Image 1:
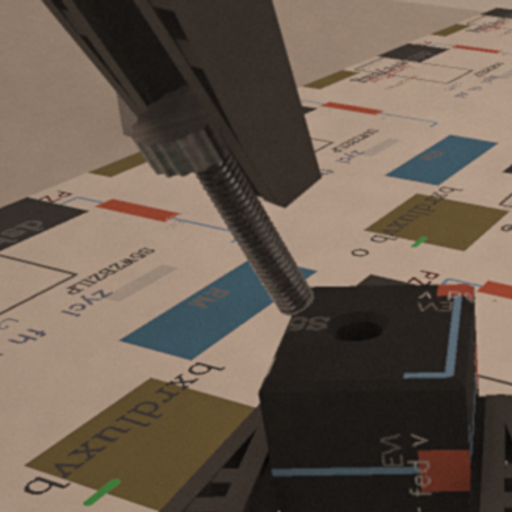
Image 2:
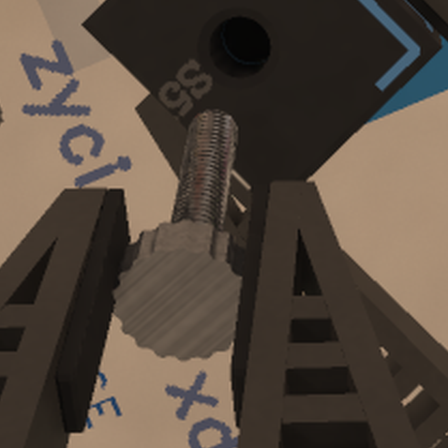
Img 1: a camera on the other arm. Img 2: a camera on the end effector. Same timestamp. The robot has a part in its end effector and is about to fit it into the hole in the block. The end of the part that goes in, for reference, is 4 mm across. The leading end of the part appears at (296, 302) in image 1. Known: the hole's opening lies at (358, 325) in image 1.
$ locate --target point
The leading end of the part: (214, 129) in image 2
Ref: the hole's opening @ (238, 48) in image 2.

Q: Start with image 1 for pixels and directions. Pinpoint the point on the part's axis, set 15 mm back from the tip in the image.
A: (227, 187)
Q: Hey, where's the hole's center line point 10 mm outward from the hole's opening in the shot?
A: (348, 240)
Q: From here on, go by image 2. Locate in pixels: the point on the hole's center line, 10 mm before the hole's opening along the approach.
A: (224, 63)
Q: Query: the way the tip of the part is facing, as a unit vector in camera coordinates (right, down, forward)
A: [0.01, -0.47, 0.88]
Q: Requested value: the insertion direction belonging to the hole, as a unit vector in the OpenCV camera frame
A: [0.03, -0.11, 0.99]
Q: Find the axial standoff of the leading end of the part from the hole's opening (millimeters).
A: 4.5
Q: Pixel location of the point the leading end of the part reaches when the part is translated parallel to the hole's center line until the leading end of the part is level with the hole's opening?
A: (220, 120)
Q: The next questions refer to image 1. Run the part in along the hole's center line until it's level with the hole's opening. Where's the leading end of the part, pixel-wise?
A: (302, 341)
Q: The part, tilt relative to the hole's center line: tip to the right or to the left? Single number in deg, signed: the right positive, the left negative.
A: 17
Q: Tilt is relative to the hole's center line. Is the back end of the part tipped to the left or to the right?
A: left
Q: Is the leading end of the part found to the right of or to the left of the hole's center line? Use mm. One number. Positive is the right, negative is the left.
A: -6.0
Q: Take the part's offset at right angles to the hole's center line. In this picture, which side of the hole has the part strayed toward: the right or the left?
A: It has strayed toward the left.
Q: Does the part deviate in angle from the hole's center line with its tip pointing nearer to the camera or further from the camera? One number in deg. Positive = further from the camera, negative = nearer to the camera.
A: 13
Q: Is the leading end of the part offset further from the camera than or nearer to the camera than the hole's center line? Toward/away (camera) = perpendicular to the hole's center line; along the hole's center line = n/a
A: nearer
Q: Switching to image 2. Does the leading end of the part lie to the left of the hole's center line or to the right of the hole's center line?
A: left
